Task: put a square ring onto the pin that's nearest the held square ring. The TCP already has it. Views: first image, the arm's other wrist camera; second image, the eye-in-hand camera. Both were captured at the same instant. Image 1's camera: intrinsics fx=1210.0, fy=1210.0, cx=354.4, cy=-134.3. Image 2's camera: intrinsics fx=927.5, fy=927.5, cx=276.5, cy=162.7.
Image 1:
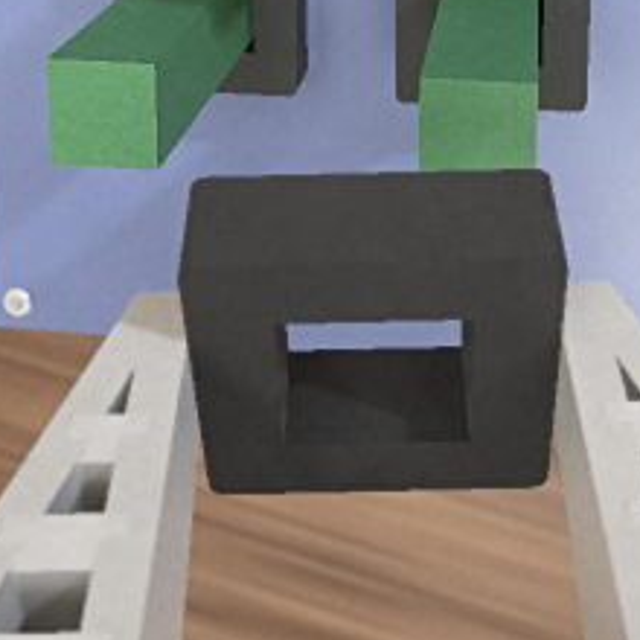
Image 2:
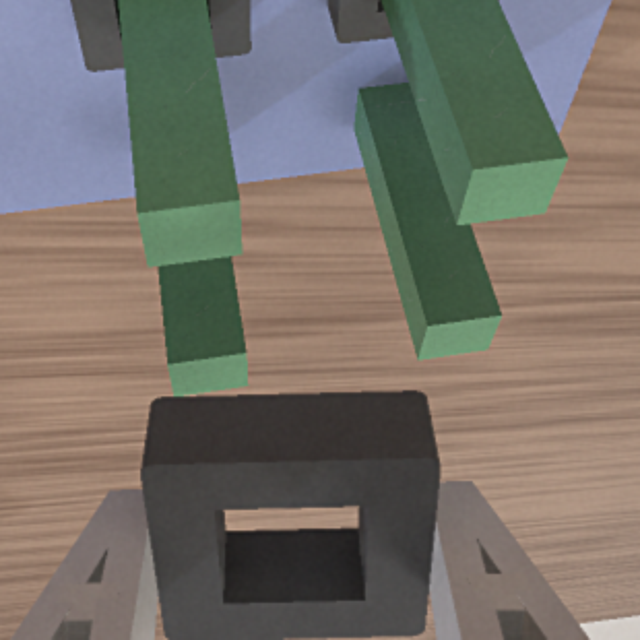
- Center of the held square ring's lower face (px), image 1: [373, 290]
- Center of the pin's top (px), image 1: [477, 136]
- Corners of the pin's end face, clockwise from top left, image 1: [419, 77], [538, 83], [535, 194], [418, 187]
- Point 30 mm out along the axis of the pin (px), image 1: [458, 295]
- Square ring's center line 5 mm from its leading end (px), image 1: [374, 348]
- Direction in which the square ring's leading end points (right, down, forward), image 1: [-0.01, -0.52, 0.85]
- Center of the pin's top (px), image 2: [192, 235]
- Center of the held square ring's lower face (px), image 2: [290, 484]
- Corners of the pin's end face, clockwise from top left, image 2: [136, 213], [240, 200], [242, 254], [147, 267]
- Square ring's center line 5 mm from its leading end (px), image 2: [292, 528]
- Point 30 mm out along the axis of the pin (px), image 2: [225, 493]
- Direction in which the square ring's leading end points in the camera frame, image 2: [-0.01, -0.52, 0.85]
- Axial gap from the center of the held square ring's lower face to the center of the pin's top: 30.2 mm
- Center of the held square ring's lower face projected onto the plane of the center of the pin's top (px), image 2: [246, 227]
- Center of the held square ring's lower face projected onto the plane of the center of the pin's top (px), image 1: [412, 132]

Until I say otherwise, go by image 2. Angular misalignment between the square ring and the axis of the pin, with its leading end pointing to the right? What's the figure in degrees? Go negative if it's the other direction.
7.5

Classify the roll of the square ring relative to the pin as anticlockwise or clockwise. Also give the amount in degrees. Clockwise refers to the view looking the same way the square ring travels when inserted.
0.0 degrees

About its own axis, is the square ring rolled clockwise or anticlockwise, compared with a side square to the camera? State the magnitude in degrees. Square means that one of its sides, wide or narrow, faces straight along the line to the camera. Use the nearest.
0.0 degrees

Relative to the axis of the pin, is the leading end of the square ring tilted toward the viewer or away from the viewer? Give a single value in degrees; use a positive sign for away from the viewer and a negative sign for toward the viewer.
21.7

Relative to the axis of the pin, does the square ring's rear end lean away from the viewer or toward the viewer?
Toward
